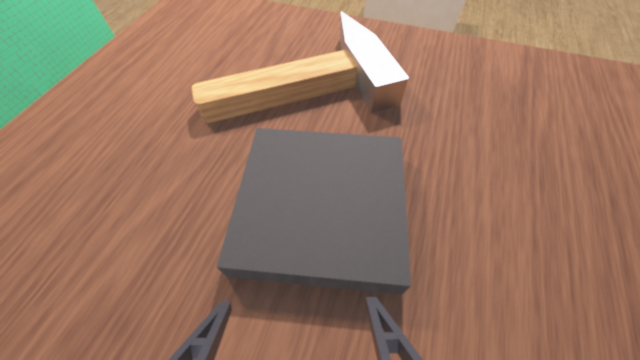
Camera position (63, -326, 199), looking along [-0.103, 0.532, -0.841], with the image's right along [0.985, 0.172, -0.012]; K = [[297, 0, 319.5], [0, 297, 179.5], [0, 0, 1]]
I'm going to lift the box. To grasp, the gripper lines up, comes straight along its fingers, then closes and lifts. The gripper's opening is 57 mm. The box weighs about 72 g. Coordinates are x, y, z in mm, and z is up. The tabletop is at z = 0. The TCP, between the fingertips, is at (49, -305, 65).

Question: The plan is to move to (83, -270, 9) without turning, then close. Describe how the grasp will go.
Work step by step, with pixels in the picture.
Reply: Open fingertips: (324, 274) and (413, 272)
Their height above the table: 9 mm
Way in: a finger hits the box at (324, 279).
Answer: A finger hits the box on the way in.

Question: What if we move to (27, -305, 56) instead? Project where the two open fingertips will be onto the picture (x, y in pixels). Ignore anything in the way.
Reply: (191, 300) and (315, 297)

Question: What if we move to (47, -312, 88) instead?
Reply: (202, 314) and (366, 309)
